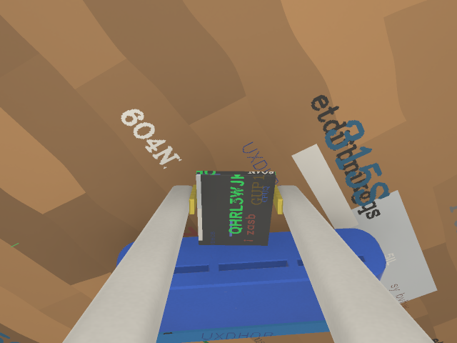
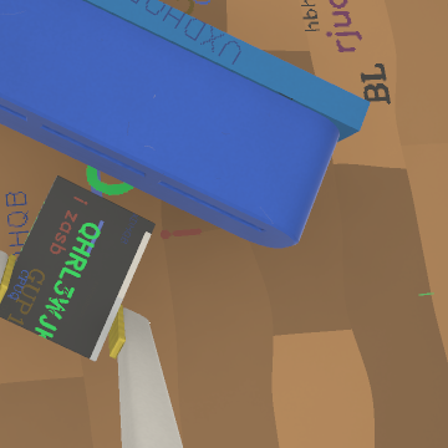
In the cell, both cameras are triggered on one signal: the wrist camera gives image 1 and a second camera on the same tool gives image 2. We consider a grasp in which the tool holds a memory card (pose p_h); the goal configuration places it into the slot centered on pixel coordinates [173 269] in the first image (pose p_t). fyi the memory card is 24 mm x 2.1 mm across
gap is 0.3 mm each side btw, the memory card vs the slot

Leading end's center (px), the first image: [233, 243]
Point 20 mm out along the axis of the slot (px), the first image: [169, 231]
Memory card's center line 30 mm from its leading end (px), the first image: [235, 178]
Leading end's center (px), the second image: [106, 200]
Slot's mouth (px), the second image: [211, 206]
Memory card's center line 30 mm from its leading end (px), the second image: [47, 328]
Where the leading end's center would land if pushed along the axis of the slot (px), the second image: [120, 168]
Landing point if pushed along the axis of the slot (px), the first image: [232, 257]
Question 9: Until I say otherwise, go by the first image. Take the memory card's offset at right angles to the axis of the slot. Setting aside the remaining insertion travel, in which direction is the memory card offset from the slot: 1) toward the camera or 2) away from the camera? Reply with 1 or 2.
2
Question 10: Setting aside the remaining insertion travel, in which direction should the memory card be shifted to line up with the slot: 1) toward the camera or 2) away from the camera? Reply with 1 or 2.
1
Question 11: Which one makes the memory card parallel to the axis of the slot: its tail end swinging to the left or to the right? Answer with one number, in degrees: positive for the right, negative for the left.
0
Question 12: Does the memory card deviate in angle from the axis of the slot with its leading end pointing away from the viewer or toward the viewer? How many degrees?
0°
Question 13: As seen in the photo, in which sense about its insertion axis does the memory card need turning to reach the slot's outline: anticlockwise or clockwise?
anticlockwise
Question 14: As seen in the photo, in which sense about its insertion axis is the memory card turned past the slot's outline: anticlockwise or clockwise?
clockwise
